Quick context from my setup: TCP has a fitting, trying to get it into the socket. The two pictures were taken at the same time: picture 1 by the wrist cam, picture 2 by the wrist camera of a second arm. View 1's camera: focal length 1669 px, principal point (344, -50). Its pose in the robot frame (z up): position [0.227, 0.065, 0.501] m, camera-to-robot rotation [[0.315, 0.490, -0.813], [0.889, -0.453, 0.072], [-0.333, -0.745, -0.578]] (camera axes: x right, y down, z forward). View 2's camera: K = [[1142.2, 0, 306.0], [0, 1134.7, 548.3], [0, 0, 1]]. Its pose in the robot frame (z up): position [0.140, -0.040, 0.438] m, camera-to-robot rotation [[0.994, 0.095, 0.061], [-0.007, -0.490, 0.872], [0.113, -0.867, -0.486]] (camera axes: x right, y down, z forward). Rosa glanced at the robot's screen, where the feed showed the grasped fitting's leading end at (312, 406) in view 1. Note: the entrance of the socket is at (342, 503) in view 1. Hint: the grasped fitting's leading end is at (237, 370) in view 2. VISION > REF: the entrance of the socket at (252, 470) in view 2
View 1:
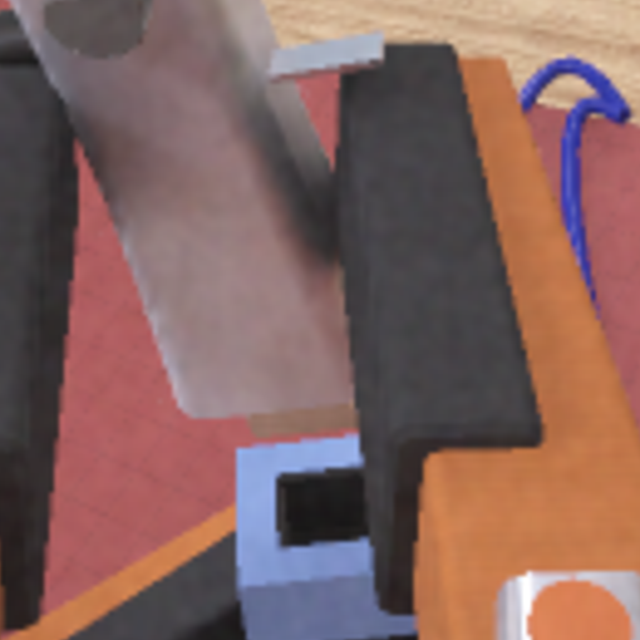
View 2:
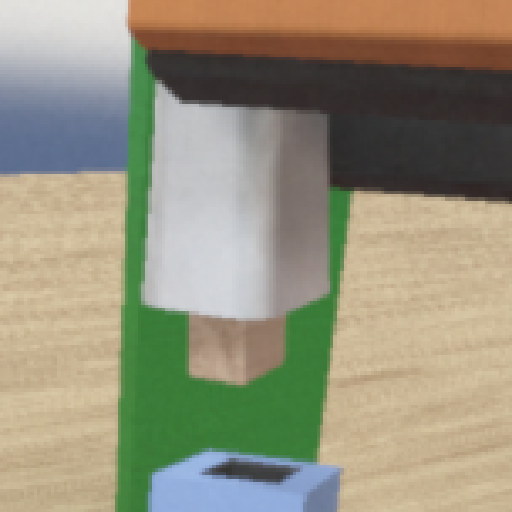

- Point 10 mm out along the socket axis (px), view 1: (330, 414)
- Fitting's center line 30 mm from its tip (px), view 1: (186, 108)
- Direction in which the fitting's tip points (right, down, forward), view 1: [0.27, 0.81, 0.52]
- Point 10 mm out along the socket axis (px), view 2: (262, 361)
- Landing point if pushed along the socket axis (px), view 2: (229, 470)
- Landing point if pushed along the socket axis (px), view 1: (322, 487)

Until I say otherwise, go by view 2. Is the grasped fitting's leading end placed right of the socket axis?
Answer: No

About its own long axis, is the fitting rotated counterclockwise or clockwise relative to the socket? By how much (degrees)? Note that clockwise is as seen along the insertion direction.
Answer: Clockwise, 9.7°

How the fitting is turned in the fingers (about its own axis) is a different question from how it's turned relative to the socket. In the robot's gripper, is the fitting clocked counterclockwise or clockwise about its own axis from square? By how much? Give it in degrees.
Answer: Clockwise, 10.3°

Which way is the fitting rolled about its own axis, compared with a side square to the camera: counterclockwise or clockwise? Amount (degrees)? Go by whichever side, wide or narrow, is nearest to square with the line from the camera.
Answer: Clockwise, 25.8°

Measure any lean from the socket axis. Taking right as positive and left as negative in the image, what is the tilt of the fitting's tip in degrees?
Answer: 2.7°

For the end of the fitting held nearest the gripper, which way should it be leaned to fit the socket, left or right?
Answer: right

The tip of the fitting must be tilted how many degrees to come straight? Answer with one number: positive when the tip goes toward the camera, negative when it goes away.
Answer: +10.7°

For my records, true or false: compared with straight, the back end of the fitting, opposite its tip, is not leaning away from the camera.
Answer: True

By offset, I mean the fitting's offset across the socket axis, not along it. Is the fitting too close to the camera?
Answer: Yes.

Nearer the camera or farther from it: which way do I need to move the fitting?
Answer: Farther from it.
